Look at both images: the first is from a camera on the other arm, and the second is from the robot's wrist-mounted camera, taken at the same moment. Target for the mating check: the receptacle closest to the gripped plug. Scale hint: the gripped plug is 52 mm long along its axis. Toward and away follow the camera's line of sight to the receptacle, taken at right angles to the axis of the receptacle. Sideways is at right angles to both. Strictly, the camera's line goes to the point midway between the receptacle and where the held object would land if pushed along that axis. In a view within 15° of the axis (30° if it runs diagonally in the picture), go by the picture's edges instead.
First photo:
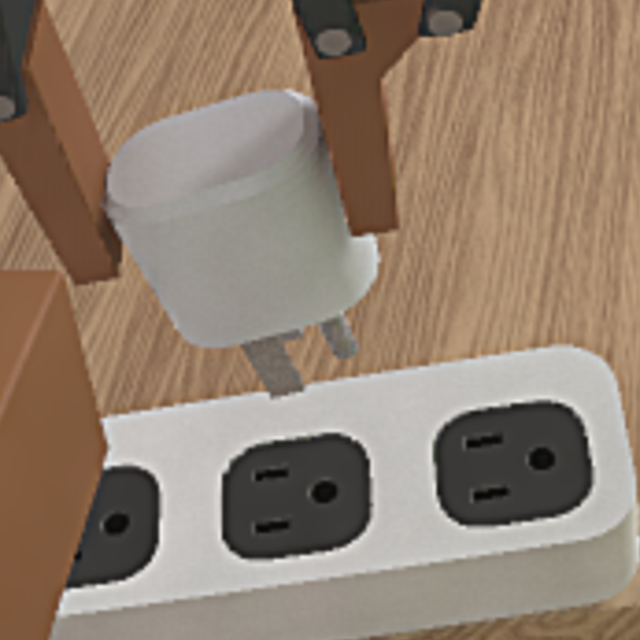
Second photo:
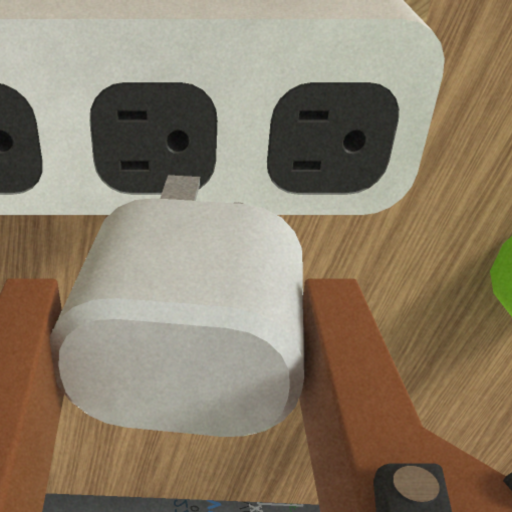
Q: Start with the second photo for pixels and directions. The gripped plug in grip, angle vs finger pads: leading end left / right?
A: right

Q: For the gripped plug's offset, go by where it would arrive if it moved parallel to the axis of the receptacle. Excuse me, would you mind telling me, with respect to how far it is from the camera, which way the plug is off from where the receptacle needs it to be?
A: Too near the camera

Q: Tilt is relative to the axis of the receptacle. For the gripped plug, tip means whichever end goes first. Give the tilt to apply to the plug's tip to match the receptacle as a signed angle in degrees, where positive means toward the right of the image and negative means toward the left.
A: -7.6°

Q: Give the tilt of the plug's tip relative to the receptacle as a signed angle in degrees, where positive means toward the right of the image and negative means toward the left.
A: +7.6°

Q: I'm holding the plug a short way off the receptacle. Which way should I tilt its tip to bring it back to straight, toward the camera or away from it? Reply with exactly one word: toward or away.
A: toward

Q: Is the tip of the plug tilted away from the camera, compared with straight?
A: Yes
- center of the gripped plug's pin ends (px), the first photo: (315,358)
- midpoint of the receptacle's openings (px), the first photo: (295,495)
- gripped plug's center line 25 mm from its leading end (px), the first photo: (266,265)
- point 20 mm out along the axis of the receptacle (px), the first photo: (271,437)
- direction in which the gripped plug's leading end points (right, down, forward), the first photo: [0.21, 0.57, 0.79]
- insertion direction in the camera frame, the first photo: [0.08, 0.57, 0.82]
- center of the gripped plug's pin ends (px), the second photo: (209,209)
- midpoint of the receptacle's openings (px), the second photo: (154,141)
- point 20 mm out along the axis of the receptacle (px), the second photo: (151,179)
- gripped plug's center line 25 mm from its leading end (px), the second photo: (194,276)
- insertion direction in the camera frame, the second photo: [0.00, -0.67, 0.74]
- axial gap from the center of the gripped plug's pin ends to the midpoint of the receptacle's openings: 0.0378 m
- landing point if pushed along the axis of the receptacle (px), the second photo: (204,133)
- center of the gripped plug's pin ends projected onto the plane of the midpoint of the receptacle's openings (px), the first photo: (355,477)
